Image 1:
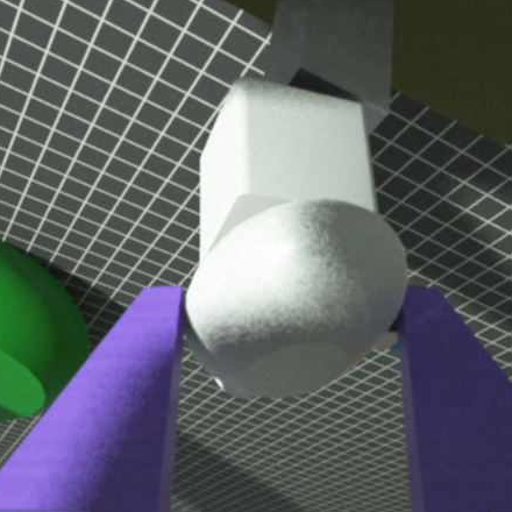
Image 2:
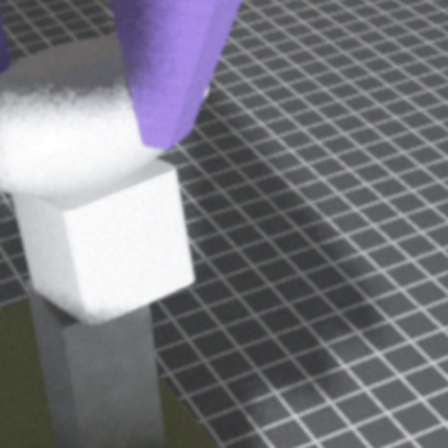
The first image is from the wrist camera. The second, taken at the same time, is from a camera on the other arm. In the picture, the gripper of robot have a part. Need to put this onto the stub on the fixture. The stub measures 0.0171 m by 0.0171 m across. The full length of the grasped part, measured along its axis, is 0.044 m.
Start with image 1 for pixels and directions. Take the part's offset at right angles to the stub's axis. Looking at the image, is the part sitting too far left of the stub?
Yes

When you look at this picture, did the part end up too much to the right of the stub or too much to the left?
left

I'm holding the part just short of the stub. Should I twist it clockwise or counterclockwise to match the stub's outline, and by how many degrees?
Clockwise, 7 degrees.

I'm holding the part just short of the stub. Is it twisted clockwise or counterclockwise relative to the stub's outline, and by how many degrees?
Counterclockwise, 7 degrees.

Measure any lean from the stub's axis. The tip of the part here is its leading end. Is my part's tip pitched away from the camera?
No.

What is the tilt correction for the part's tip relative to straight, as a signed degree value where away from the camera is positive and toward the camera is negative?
+4°

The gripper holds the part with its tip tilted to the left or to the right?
The tip is tilted to the left.

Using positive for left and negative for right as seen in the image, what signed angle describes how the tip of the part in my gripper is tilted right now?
9°

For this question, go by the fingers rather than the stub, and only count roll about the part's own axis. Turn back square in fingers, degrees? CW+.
-21°

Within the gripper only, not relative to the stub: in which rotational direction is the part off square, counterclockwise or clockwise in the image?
Clockwise
